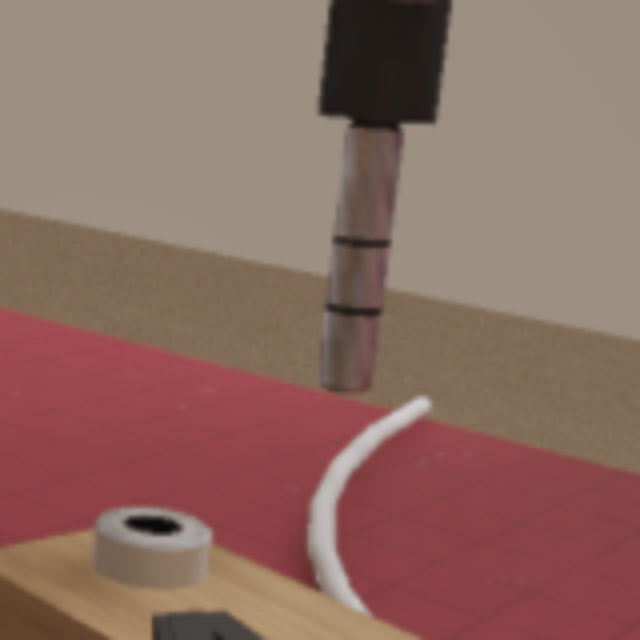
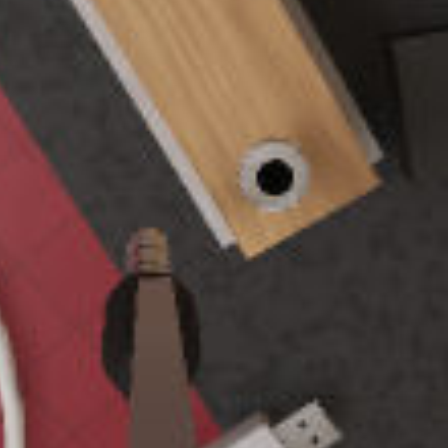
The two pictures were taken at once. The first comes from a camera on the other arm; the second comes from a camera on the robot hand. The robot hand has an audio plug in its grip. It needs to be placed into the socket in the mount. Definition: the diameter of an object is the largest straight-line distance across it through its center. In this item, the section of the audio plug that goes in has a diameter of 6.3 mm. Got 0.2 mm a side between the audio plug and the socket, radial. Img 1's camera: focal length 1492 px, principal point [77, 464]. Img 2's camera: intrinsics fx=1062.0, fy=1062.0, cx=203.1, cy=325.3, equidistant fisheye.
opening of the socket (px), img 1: [153, 525]
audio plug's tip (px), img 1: [343, 390]
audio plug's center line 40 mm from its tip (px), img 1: [387, 24]
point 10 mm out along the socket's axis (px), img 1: [162, 437]
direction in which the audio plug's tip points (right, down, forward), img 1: [-0.07, 0.96, 0.26]
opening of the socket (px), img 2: [275, 177]
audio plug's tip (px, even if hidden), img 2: [148, 244]
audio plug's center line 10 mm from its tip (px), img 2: [148, 265]
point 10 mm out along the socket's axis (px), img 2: [281, 190]
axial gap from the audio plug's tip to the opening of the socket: 14.1 mm
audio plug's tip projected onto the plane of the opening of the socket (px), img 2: [148, 222]
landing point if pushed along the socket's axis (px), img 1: [327, 507]

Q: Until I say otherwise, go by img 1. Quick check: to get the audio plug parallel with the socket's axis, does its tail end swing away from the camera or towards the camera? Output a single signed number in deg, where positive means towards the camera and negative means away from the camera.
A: 2

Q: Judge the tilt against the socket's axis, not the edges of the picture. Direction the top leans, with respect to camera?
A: Away from the camera.

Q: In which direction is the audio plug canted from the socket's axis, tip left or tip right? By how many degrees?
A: right, 1°

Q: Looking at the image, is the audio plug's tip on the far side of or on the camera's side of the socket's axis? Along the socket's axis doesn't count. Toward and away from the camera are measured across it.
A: far side

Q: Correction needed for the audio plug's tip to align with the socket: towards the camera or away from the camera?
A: towards

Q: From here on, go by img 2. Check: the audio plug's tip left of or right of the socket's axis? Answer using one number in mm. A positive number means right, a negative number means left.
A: -22.4

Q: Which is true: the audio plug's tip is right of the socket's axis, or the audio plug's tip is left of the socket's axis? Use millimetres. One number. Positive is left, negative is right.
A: 22.4

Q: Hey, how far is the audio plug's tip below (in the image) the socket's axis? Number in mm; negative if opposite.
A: 7.9

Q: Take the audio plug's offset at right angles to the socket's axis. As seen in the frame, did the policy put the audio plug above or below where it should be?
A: Below
